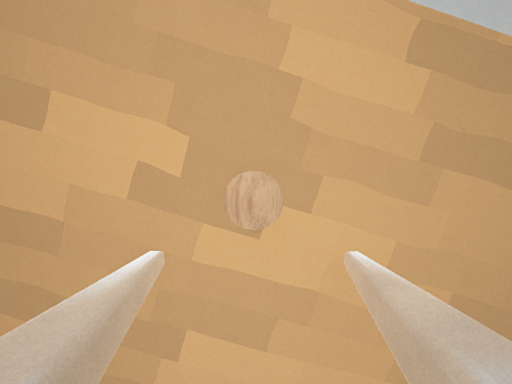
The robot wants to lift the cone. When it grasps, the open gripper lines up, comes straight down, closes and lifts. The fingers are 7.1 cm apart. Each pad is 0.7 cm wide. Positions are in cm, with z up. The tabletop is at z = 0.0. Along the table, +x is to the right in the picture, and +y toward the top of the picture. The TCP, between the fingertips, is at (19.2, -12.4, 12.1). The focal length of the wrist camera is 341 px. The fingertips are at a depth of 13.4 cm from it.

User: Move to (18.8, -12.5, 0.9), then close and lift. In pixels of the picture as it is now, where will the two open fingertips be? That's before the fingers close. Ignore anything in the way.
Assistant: (198, 197) and (297, 198)

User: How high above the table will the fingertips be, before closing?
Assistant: 0.9 cm

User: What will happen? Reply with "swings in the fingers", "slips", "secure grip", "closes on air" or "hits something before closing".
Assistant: slips

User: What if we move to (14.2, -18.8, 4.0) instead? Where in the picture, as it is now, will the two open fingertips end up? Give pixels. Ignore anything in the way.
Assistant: (125, 301) and (232, 301)

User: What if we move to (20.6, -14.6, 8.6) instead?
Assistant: (211, 272) and (352, 272)
